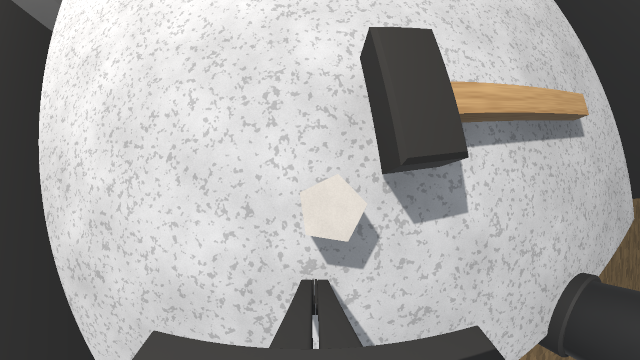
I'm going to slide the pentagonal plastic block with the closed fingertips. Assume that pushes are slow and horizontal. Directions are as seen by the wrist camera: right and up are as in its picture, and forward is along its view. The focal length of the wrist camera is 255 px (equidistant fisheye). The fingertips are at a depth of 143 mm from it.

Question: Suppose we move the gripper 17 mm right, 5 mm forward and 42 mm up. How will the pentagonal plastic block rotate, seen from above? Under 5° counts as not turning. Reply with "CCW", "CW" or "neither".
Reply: CCW
